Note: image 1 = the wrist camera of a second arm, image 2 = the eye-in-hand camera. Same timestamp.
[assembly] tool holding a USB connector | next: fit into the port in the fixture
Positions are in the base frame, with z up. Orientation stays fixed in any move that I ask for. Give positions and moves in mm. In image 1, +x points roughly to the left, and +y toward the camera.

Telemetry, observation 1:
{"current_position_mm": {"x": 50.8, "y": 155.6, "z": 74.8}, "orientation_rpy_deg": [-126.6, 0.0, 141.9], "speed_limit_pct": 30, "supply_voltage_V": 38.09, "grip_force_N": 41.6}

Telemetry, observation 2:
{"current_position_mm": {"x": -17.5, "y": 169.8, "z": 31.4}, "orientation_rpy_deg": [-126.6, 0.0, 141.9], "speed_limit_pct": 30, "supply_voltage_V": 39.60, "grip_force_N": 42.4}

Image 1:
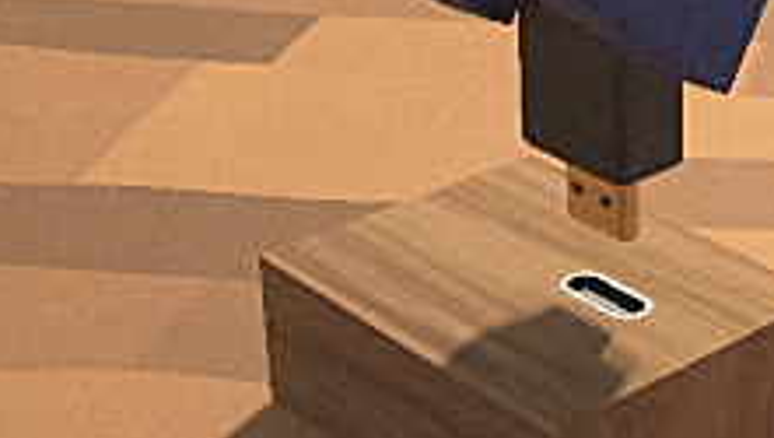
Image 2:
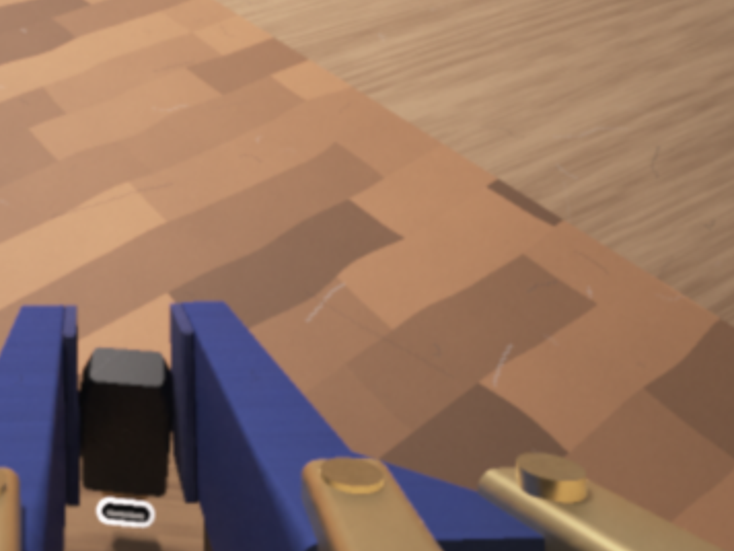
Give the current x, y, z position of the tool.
{"x": -17.5, "y": 169.8, "z": 31.4}

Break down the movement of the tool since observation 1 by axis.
{"x": -68.3, "y": 14.2, "z": -43.4}
